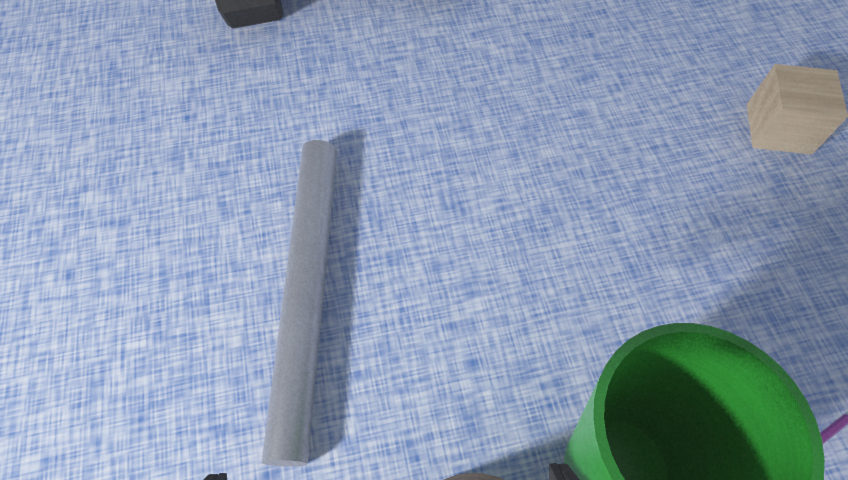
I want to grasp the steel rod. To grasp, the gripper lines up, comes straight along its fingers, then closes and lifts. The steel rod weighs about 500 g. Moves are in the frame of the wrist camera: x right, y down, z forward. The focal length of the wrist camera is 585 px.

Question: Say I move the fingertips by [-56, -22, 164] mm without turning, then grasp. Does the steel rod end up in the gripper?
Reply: Yes

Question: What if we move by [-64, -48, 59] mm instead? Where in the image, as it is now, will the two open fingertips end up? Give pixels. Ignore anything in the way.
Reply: [104, 278] and [334, 272]

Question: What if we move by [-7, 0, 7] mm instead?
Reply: [212, 469] and [517, 460]
